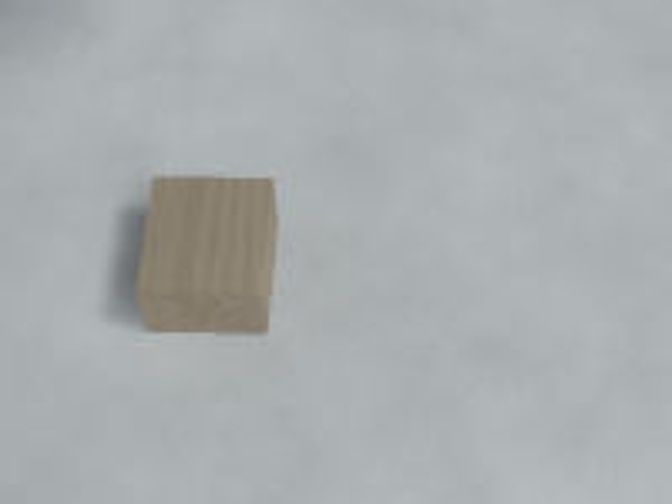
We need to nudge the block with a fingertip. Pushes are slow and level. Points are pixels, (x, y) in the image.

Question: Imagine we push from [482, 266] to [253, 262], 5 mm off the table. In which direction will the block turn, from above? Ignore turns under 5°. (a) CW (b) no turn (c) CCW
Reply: b

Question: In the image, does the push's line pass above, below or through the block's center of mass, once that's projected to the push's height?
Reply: Through it

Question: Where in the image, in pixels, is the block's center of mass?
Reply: [210, 254]
